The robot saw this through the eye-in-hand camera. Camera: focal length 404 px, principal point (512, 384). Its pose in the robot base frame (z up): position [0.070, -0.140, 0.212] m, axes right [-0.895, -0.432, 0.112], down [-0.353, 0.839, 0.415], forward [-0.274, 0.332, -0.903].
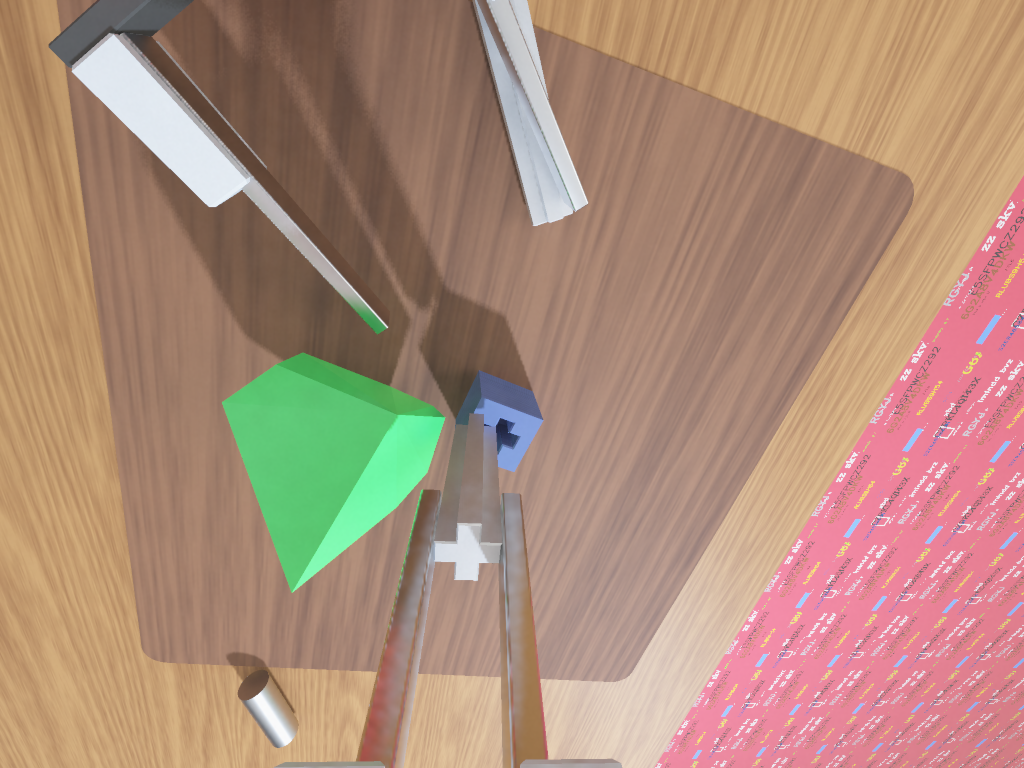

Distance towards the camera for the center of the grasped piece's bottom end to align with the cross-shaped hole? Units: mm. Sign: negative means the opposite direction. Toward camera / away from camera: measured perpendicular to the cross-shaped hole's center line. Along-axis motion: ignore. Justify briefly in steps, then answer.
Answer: Tip at (475, 431), cross-shaped hole at (498, 436)
Gap along the axis ≈ 7.9 mm
Pushed straight in, it lands at (475, 423)
Its miss has a component of 15.7 px closer to the camera
Scale that way ≈ 1.69 px/mm
Offset = 15.7 / 1.69 = 9.3 mm
Answer: -9.3
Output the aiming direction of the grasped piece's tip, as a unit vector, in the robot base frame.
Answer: [-0.11, 0.10, -0.99]
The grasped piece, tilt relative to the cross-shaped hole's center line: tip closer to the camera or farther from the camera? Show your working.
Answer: If it were straight, the grasped piece would be seen about 31° from end-on
It's seen about 23° from end-on
Its tail end leans 31 - 23 = 8° closer to the camera, so its tip points farther from the camera
Answer: farther
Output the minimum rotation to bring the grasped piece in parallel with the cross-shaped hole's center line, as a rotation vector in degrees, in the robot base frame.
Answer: [-6, -6, 0]
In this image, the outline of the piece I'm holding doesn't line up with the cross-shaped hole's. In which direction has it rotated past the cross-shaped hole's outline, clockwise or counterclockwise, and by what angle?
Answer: Counterclockwise, 20°.
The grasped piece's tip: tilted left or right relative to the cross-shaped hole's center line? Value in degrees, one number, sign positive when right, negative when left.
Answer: 2
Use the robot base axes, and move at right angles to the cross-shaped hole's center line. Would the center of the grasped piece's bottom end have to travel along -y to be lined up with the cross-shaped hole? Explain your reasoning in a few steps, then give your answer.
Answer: Move right ≈ 11.2 mm, along [-0.87, -0.49, 0.00]
Move farther from the camera ≈ 9.3 mm, along [-0.49, 0.87, 0.00]
y: 11.2 × -0.49 + 9.3 × 0.87 = 2.6 mm
Answer: no
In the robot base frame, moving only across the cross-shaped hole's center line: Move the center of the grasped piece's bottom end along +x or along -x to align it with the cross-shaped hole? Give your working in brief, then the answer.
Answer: Move right ≈ 11.2 mm, along [-0.87, -0.49, 0.00]
Move farther from the camera ≈ 9.3 mm, along [-0.49, 0.87, 0.00]
x: 11.2 × -0.87 + 9.3 × -0.49 = -14.3 mm
Answer: -x
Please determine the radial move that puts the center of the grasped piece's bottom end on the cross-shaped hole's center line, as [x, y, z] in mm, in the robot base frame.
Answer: [-14.4, 2.5, 0.0]
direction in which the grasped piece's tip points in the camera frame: [-0.06, -0.29, 0.96]
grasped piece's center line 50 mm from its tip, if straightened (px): (479, 501)
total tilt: 8°
